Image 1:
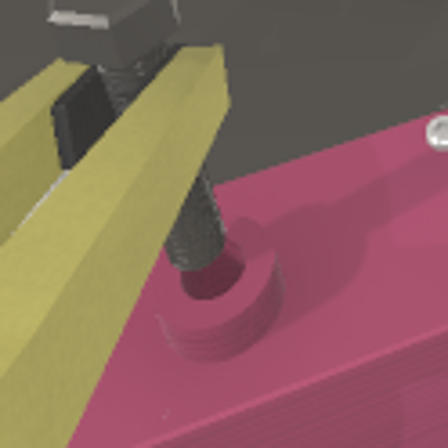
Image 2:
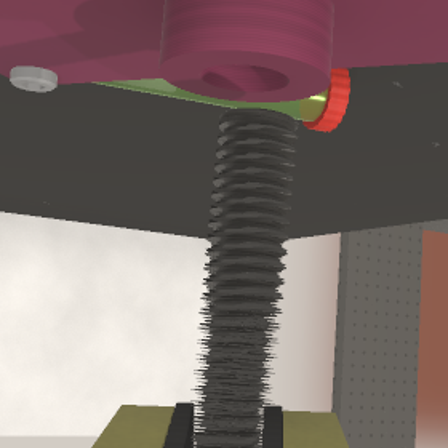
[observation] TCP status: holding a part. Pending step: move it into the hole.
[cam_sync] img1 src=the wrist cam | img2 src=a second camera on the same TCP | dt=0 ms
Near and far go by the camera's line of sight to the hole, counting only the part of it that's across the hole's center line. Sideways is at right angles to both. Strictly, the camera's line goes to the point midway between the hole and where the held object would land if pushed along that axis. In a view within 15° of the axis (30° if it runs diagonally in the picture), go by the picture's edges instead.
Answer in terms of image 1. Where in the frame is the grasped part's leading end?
[197, 245]
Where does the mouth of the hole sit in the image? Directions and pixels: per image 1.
[213, 269]
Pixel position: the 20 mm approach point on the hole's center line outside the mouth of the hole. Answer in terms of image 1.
[179, 170]
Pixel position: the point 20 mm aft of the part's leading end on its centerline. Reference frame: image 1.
[164, 148]
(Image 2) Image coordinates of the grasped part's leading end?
[259, 119]
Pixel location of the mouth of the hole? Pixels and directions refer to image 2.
[244, 78]
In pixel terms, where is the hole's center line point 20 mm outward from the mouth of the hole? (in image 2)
[229, 284]
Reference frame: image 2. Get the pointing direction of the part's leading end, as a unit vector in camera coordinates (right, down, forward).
[0.09, -0.98, 0.20]
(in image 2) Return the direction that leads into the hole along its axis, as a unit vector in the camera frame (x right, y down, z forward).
[0.06, -0.98, 0.17]
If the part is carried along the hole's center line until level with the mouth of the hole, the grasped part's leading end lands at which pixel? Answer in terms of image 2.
[261, 83]
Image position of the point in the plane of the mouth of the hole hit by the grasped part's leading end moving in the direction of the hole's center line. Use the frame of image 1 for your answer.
[203, 262]
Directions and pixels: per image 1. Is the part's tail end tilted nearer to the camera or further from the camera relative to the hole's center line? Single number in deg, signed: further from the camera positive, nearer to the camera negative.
-2
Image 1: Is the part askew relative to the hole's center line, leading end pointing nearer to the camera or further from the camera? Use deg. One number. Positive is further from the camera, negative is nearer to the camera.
2
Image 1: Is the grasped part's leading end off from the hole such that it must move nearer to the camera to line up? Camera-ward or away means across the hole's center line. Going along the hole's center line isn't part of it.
Yes
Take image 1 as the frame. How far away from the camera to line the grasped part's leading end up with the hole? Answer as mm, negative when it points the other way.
-1.8
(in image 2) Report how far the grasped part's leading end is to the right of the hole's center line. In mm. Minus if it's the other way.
1.7
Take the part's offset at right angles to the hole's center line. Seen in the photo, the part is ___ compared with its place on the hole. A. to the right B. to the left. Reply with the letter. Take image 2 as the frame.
A
